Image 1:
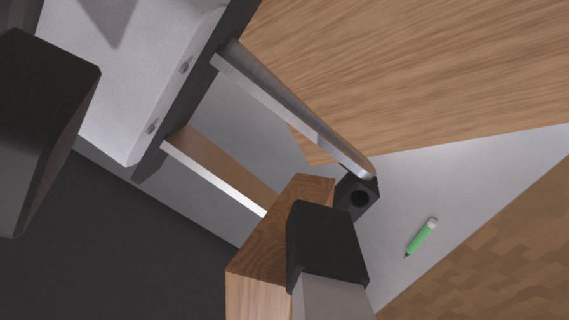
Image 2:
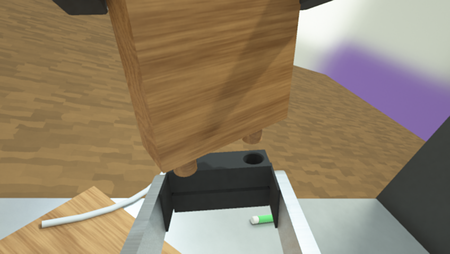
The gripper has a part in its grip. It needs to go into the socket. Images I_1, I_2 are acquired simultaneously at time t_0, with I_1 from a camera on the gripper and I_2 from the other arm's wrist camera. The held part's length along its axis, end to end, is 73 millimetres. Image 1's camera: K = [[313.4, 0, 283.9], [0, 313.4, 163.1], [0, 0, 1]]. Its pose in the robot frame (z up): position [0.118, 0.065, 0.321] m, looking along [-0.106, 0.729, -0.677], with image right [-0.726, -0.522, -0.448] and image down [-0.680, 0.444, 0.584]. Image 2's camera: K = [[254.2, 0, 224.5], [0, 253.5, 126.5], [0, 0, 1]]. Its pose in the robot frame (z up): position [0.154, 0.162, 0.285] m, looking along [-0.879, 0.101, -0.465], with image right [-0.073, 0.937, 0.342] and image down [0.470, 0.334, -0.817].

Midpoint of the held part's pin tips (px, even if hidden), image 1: (315, 217)
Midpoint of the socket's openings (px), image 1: (339, 218)
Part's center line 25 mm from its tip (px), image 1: (302, 248)
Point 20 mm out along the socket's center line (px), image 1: (338, 244)
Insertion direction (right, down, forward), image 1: [0.19, -0.40, 0.90]
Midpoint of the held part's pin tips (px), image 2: (221, 153)
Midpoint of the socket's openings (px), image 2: (219, 160)
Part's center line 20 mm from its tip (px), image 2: (218, 106)
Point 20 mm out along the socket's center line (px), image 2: (217, 118)
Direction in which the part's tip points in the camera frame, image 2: [0.03, 0.84, 0.55]
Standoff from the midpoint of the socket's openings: 12 mm
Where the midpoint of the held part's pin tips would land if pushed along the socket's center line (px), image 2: (222, 178)
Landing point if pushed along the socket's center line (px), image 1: (317, 204)
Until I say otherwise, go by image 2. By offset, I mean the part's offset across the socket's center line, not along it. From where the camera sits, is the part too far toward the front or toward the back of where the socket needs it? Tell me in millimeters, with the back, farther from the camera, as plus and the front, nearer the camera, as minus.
-13 mm
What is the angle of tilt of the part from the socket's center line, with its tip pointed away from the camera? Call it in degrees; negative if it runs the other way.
7
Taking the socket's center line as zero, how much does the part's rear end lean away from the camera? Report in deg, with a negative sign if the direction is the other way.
-7
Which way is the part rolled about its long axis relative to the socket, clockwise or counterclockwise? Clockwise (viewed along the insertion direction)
Counterclockwise
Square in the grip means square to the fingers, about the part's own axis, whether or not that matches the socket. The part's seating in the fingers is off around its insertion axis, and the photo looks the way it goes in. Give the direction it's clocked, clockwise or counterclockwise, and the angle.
counterclockwise, 15°
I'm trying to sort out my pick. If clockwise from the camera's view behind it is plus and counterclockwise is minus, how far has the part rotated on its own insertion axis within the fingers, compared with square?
-15°
